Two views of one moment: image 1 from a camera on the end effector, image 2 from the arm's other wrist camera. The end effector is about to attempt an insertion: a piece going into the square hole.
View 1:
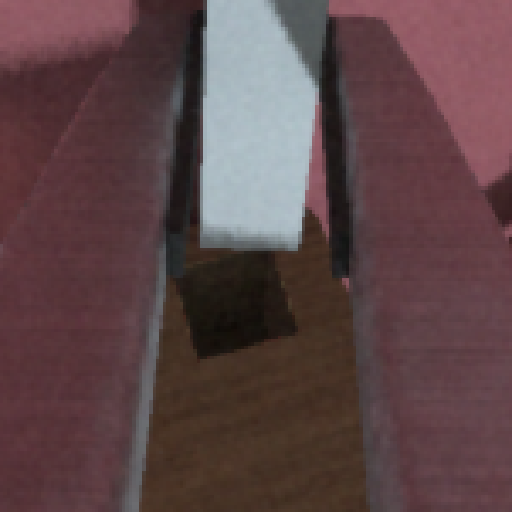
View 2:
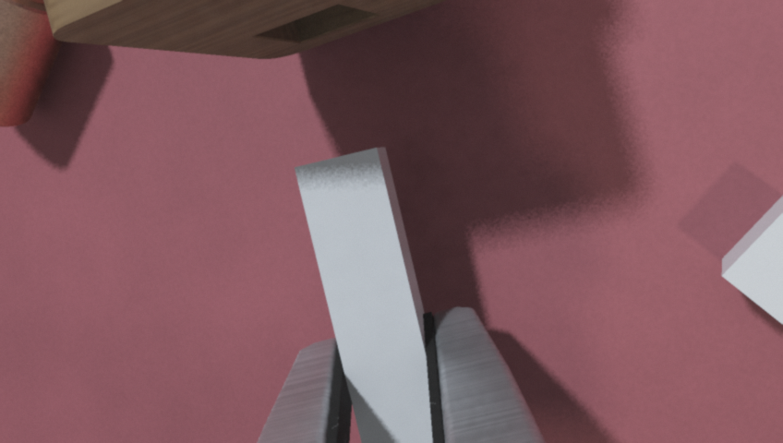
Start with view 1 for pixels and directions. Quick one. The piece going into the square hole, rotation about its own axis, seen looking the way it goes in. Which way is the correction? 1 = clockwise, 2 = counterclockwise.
2

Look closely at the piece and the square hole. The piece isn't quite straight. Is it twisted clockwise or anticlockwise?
clockwise

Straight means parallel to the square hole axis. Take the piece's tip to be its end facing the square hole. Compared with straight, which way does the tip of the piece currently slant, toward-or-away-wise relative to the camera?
Toward the camera

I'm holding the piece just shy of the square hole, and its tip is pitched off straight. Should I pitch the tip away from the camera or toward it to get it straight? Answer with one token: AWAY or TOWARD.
AWAY

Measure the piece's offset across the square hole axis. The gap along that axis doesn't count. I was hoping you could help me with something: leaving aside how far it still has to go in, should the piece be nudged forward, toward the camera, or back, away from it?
forward

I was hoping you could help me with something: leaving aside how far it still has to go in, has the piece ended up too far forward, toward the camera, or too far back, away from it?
back

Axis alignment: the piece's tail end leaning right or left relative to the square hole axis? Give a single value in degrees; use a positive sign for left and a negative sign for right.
-1
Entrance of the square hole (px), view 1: (234, 300)
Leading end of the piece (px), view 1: (250, 207)
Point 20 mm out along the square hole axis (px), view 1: (235, 224)
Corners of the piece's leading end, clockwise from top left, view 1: (205, 166), (297, 169), (298, 250), (200, 247)
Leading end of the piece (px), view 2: (341, 156)
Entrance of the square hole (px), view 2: (317, 25)
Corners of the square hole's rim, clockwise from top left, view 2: (252, 36), (337, 4), (378, 15), (301, 43)
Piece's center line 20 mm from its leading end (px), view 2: (371, 279)
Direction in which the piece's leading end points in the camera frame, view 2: [-0.23, -0.97, -0.06]
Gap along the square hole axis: 20.3 mm
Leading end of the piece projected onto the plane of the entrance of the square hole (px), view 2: (309, 31)
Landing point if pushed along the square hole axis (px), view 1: (248, 284)

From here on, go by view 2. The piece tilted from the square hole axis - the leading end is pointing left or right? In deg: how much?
1° right

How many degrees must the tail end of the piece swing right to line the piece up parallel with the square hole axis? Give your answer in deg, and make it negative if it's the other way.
1
